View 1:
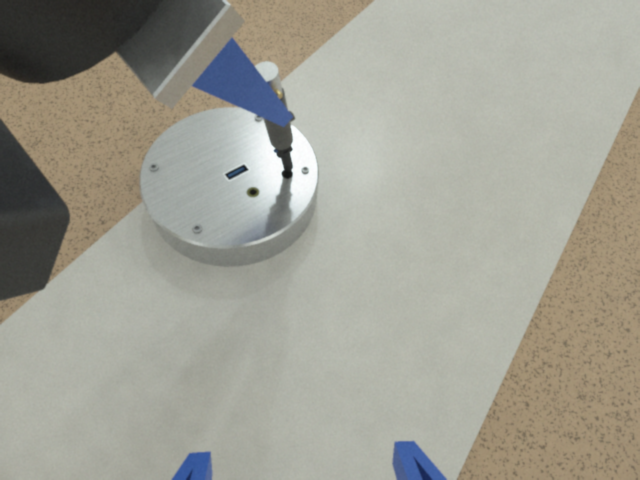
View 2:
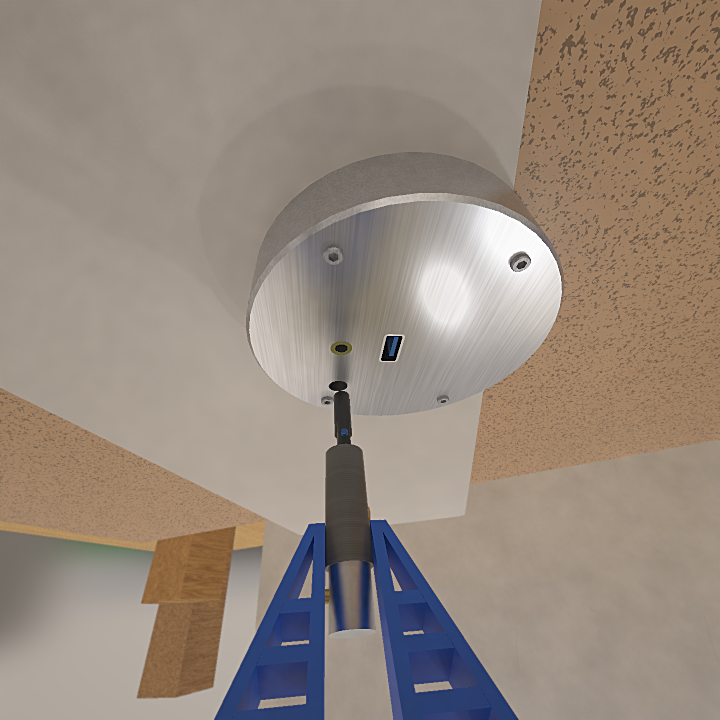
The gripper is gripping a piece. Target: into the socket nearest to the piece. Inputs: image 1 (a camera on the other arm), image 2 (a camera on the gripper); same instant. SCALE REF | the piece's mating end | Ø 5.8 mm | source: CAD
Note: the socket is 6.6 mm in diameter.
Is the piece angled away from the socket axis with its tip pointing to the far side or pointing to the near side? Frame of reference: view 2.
far side

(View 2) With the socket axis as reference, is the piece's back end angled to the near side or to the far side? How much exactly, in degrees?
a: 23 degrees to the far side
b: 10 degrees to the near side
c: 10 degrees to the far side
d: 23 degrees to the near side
b
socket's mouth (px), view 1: (287, 173)
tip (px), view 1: (288, 167)
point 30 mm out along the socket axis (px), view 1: (287, 134)
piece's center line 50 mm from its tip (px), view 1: (272, 103)
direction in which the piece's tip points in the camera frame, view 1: [0.07, 0.40, 0.92]
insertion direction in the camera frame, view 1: [-0.06, 0.49, 0.87]
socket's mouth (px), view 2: (338, 386)
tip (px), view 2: (341, 395)
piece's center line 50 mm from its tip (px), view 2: (348, 542)
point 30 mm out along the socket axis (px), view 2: (340, 466)
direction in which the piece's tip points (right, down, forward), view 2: [-0.07, -0.68, 0.73]
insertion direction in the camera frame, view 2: [-0.07, -0.79, 0.61]
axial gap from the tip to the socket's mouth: 3 mm
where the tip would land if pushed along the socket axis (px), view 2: (341, 388)
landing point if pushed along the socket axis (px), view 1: (288, 170)
